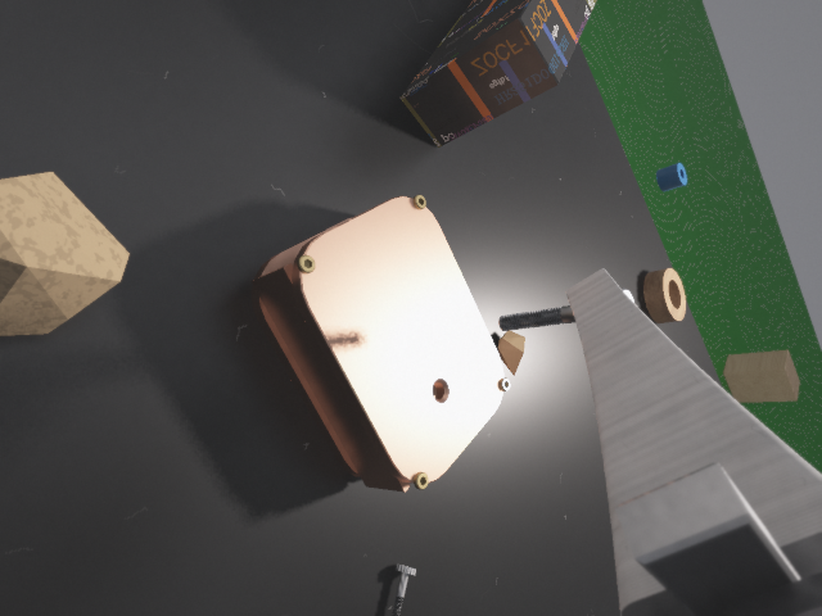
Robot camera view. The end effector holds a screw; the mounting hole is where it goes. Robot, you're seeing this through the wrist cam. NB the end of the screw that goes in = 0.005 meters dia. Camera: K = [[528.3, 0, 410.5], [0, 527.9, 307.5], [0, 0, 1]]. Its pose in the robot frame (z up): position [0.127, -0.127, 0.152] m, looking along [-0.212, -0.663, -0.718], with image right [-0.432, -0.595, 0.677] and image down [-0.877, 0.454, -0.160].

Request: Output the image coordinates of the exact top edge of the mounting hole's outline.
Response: [439, 382]

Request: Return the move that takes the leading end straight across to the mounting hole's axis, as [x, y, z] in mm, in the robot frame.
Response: [-15.1, 11.4, 0.0]

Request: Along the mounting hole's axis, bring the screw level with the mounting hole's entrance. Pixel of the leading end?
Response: [440, 334]

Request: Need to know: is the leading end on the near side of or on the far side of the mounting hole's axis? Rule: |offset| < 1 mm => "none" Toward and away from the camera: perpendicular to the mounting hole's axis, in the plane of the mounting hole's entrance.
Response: far side

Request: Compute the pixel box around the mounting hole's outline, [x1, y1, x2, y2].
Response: [434, 382, 447, 399]

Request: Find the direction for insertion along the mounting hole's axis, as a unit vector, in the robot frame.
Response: [0.00, 0.00, -1.00]

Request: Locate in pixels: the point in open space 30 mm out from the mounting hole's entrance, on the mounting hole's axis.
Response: [515, 385]

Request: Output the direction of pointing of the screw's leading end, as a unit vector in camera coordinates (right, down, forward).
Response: [-0.71, 0.13, 0.70]

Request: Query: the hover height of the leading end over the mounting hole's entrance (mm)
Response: 26.0 mm

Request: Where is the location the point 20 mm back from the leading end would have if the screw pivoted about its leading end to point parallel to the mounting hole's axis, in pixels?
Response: [561, 313]

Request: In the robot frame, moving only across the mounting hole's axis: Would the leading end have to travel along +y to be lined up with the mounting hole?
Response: yes

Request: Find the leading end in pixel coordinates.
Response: [502, 323]

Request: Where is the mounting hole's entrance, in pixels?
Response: [440, 390]

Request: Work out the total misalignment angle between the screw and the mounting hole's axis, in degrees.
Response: 3°
